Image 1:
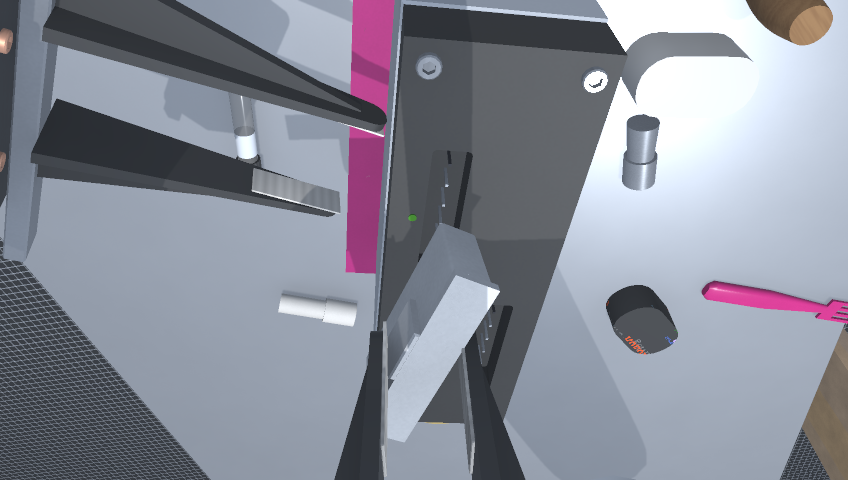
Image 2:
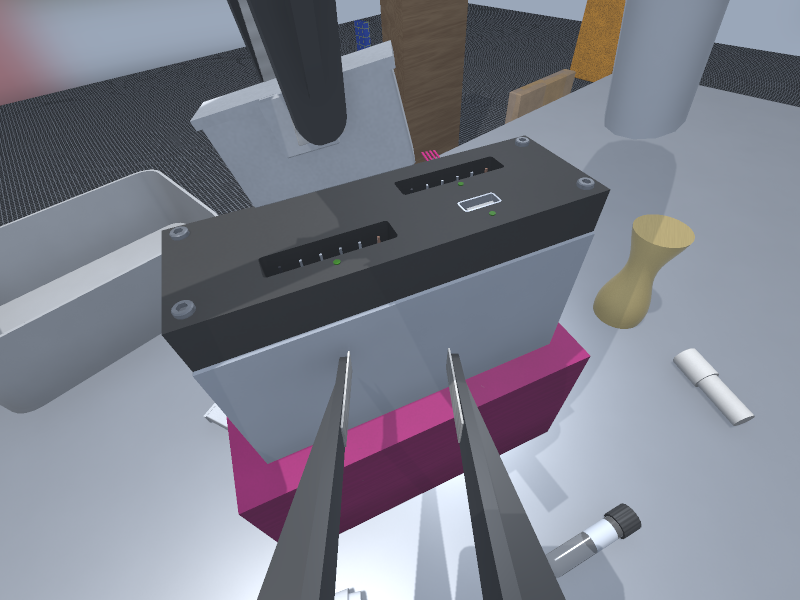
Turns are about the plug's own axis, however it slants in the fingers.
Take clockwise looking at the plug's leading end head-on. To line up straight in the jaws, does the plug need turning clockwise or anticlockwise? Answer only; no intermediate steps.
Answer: clockwise
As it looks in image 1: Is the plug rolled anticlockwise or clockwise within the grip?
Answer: clockwise
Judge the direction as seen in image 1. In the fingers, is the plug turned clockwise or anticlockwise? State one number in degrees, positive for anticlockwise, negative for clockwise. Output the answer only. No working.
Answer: -27
